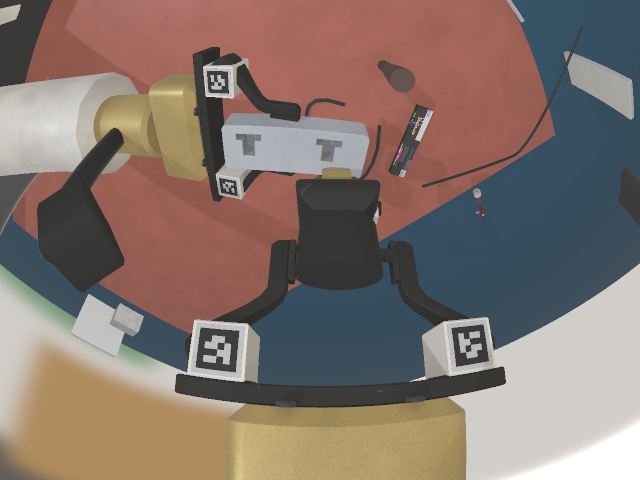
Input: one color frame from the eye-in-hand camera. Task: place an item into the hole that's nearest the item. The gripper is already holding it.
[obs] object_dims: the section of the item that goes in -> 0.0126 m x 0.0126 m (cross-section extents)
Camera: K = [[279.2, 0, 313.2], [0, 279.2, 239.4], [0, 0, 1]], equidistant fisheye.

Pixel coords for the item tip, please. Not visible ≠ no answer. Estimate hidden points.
[335, 172]

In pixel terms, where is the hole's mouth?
[328, 151]

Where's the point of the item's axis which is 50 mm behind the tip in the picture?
[338, 251]

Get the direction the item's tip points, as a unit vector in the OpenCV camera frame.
[0.04, -0.72, 0.69]

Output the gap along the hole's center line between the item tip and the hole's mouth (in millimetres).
14.3 mm

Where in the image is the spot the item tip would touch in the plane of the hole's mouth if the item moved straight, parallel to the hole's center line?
[334, 157]

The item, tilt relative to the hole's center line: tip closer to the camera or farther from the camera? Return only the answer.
Farther

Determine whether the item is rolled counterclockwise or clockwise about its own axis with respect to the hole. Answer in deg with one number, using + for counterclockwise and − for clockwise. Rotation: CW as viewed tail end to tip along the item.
7

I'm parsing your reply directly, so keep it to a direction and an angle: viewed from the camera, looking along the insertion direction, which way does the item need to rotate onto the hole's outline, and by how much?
clockwise 7°

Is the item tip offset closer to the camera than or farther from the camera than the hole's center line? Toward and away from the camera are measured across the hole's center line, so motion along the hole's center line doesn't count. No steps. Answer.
Farther

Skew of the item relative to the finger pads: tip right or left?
Right
